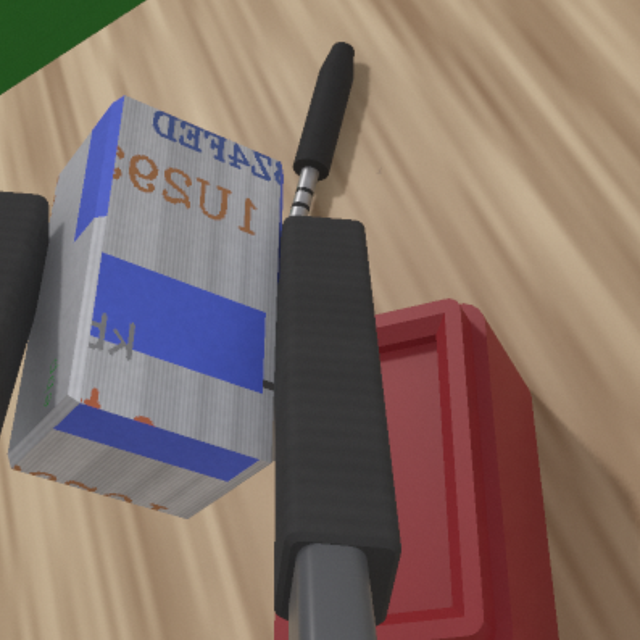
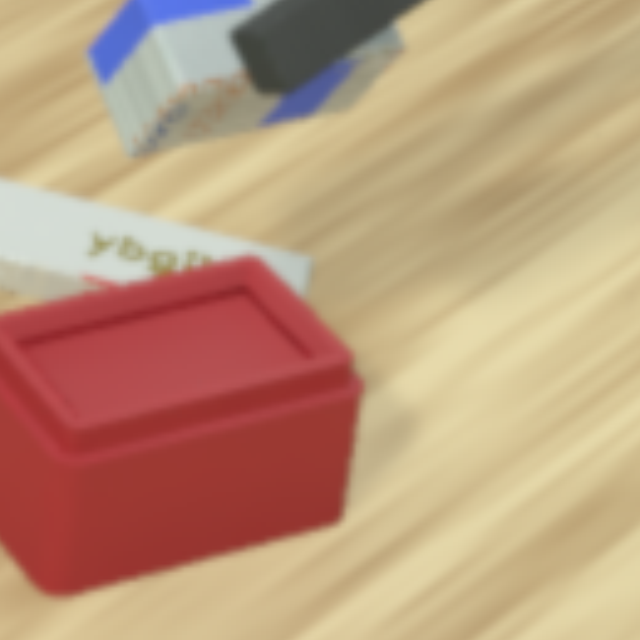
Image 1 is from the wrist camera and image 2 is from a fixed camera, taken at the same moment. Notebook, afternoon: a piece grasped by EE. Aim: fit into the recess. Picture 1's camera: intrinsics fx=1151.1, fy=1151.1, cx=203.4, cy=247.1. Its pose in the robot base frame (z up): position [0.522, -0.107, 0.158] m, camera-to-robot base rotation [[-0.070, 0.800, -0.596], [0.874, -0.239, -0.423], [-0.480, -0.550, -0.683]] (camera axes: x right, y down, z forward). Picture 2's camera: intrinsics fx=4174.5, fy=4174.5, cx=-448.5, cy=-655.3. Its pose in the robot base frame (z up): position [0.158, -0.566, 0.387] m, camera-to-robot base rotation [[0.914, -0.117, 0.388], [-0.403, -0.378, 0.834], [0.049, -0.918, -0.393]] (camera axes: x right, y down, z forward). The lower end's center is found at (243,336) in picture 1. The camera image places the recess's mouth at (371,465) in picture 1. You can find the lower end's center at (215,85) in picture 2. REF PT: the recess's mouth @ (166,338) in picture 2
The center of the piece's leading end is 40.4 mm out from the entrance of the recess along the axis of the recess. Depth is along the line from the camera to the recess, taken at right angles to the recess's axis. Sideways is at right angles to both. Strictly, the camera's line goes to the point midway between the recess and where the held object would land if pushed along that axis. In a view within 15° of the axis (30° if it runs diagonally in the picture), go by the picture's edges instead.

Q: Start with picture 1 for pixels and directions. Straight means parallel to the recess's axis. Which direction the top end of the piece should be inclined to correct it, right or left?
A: It should be inclined to the right.
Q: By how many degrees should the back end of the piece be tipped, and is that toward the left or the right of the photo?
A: 25°, toward the right.
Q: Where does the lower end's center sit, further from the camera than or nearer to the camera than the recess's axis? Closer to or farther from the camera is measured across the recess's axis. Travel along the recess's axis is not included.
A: Nearer
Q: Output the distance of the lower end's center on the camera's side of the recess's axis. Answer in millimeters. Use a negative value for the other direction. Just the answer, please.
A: +4.4
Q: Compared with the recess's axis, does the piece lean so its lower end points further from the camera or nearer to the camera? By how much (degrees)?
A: 20° nearer
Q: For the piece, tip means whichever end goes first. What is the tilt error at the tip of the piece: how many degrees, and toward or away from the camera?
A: 20° toward the camera
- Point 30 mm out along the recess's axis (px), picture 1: (271,355)
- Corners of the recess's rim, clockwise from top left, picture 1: (309,354), (431,327), (447,601), (305,617)
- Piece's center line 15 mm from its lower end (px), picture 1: (116,290)
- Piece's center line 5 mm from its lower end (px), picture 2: (229,69)
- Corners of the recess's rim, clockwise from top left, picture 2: (16,329), (247,273), (317,347), (82,406)
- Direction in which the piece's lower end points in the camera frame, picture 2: [-0.26, 0.58, 0.77]
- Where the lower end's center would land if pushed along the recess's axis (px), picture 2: (183,324)
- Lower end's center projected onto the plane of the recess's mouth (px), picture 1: (386,491)
